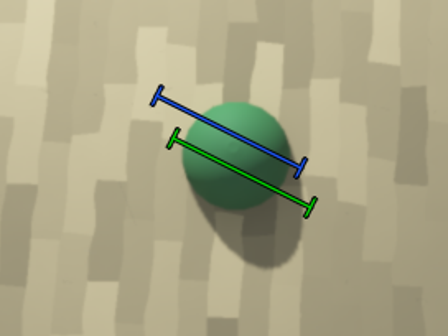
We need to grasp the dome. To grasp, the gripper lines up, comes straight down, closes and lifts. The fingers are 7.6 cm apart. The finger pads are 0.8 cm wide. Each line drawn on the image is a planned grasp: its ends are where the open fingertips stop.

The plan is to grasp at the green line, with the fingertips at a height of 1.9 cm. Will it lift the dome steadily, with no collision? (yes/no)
no
